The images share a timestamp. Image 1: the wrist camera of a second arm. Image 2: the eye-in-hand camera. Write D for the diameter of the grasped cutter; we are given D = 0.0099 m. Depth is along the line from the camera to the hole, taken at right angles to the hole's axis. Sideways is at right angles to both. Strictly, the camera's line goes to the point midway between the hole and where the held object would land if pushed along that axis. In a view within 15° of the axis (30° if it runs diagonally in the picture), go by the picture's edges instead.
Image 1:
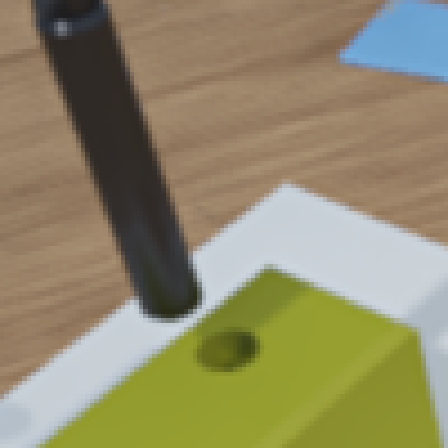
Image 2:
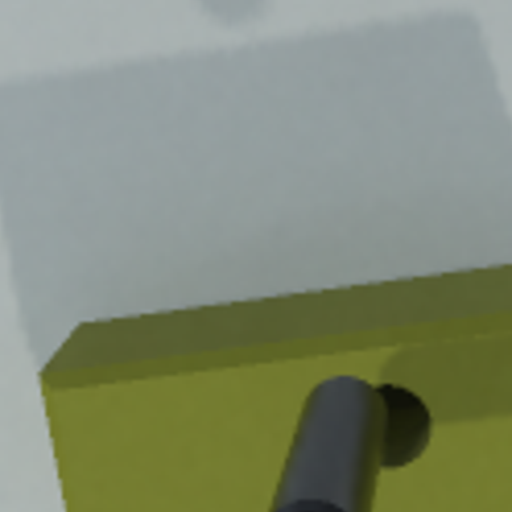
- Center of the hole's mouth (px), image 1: (228, 350)
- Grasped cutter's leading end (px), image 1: (173, 306)
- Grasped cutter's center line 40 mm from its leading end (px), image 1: (85, 55)
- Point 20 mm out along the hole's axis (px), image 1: (191, 241)
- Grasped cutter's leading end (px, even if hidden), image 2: (345, 415)
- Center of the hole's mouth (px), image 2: (387, 426)
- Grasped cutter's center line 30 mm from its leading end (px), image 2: (324, 497)
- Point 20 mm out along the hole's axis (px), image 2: (377, 478)
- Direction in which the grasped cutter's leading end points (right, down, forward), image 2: [0.10, -0.30, 0.95]
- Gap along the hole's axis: 9.1 mm
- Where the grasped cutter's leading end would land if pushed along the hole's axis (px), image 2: (351, 394)
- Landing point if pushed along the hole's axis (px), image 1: (190, 354)
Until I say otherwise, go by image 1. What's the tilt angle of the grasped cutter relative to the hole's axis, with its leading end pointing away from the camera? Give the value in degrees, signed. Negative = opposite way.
0
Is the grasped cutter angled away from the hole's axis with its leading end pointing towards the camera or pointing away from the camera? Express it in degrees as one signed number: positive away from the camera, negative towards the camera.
0
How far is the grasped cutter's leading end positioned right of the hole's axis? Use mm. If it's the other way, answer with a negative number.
-5.6
